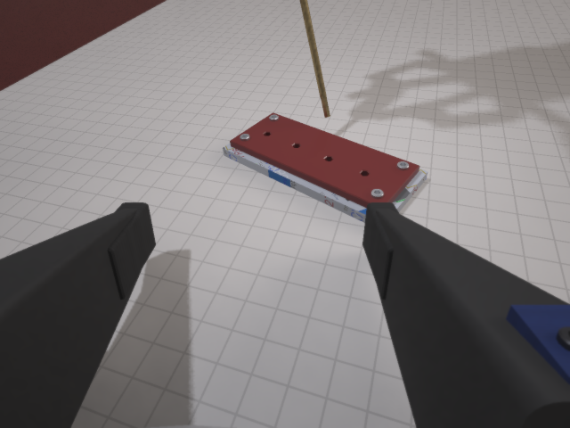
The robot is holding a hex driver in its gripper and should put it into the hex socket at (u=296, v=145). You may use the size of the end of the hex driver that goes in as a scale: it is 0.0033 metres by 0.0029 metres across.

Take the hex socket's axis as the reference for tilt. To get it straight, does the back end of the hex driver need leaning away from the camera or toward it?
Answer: Toward the camera
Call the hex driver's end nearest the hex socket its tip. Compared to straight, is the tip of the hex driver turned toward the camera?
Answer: Yes
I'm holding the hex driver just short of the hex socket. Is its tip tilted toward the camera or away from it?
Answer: Toward the camera.
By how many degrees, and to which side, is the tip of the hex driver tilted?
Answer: 12.1° to the right
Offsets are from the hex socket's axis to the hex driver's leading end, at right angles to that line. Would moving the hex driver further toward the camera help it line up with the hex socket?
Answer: Yes
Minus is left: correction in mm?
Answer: -15.5 mm
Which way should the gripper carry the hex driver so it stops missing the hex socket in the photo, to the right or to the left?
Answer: It should carry it to the left.
